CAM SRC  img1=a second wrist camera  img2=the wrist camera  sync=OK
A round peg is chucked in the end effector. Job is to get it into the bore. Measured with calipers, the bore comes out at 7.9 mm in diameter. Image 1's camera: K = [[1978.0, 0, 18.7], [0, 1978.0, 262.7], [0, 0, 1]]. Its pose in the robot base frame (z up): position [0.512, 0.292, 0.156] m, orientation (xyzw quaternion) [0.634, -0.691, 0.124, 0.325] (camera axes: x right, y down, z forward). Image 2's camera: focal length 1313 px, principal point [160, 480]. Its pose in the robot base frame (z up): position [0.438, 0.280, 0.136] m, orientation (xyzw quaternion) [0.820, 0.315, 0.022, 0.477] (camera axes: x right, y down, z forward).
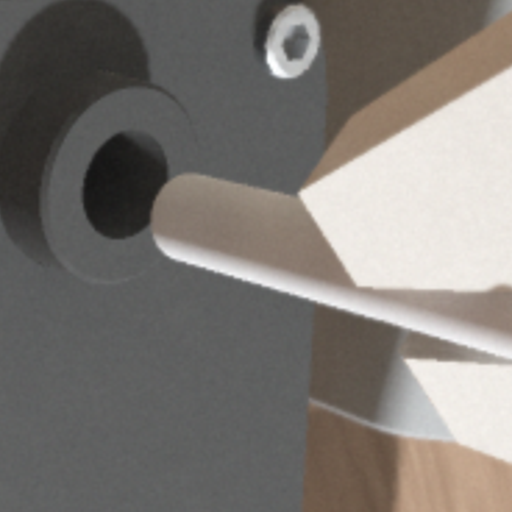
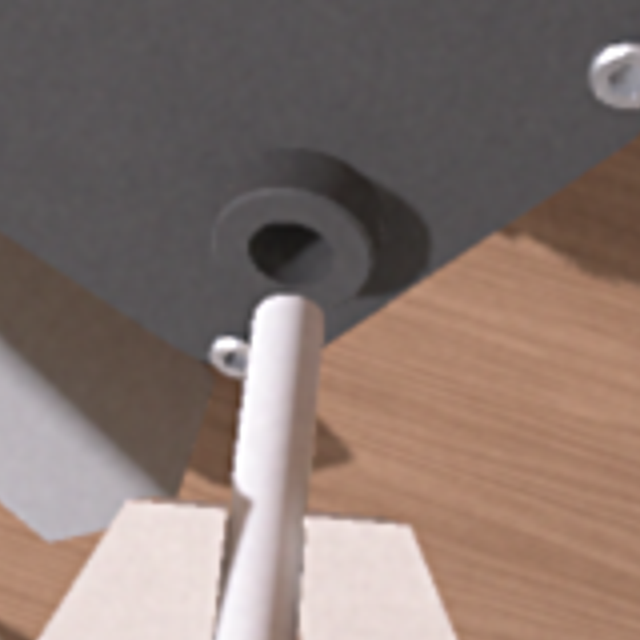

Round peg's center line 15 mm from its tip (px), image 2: [274, 462]
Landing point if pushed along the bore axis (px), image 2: [312, 241]
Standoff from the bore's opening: 9 mm
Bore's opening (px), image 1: [126, 184]
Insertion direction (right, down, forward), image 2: [0.26, -0.80, 0.54]
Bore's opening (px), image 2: [291, 254]
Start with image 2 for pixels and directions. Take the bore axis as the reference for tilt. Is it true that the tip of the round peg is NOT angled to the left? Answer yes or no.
no
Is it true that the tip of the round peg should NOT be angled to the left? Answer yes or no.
yes
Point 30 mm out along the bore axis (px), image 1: [456, 292]
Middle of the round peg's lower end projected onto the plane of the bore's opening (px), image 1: [96, 186]
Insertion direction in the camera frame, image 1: [-0.61, -0.24, 0.76]
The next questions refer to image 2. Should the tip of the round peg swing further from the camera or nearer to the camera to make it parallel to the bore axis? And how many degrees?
3° nearer
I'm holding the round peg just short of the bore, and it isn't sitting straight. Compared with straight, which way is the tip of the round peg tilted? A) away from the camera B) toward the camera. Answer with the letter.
A
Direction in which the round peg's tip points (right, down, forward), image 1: [-0.52, -0.18, 0.84]
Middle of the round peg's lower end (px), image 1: [186, 216]
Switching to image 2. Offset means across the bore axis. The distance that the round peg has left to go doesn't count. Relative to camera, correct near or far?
Far
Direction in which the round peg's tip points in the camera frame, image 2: [0.14, -0.79, 0.59]
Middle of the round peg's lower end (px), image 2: [290, 320]
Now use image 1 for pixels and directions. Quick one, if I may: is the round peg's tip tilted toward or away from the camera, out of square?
Away
